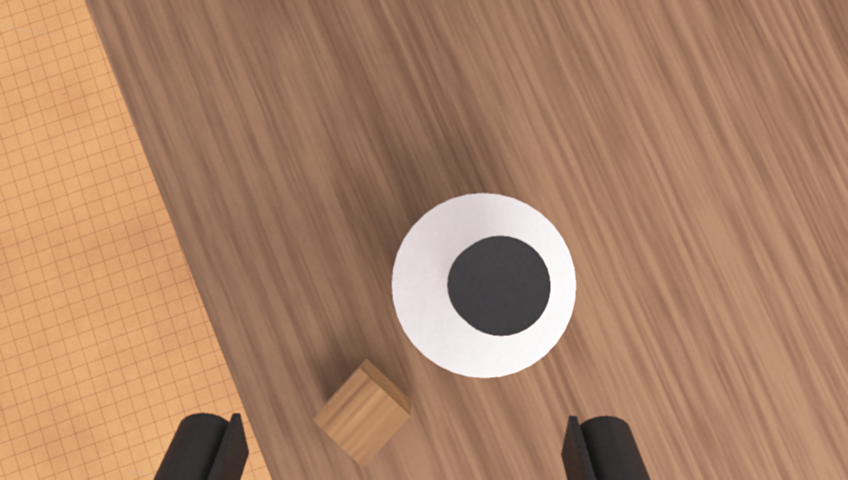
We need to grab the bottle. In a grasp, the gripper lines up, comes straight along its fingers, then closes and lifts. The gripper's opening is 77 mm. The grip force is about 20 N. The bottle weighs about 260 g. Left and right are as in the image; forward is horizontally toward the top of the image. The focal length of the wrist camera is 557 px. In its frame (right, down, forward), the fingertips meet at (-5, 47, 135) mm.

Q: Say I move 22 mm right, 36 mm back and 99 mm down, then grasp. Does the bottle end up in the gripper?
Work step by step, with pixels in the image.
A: Open fingertips: (372, 454) and (557, 456)
Their height above the table: 58 mm
Way in: clear.
Between the pads: nothing. They close 41 mm to the side of it.
Answer: No
